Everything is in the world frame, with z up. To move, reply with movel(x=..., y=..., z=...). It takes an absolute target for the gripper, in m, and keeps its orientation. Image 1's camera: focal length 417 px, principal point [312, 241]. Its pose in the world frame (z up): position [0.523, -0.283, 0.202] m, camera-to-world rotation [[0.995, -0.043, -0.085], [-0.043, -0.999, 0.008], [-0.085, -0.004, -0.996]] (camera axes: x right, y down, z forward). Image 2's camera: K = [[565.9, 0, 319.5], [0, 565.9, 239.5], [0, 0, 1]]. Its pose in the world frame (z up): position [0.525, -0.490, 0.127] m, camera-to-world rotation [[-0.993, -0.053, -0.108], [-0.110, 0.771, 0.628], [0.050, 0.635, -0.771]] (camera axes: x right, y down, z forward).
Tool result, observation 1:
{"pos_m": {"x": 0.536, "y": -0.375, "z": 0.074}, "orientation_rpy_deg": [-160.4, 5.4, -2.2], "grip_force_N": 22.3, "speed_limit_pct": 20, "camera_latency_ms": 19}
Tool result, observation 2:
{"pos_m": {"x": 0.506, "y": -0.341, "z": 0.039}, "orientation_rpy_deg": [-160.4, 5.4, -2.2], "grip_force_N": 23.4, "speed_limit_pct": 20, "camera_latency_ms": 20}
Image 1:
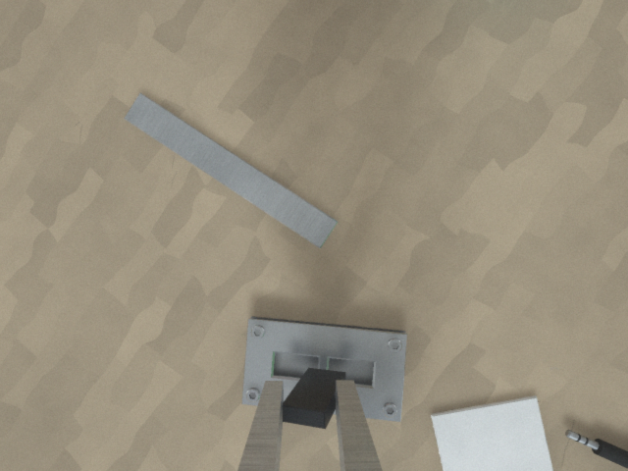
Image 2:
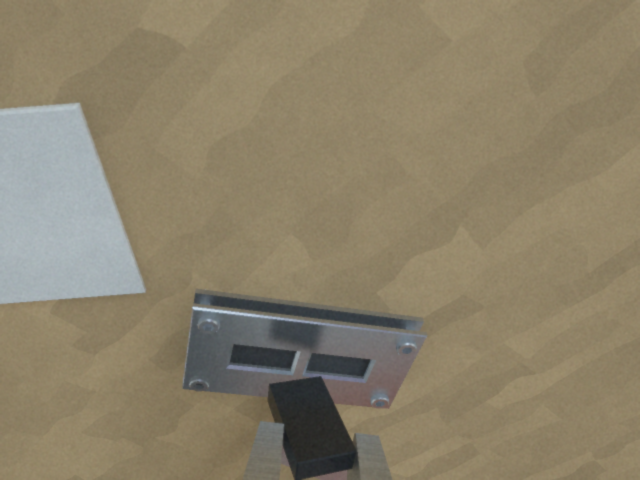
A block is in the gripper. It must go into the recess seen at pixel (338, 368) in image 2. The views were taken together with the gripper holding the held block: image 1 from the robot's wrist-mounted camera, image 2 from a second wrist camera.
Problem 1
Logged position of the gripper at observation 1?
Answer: {"x": 0.536, "y": -0.375, "z": 0.074}

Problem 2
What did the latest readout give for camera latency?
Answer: 20 ms

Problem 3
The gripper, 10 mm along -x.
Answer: movel(x=0.496, y=-0.341, z=0.039)
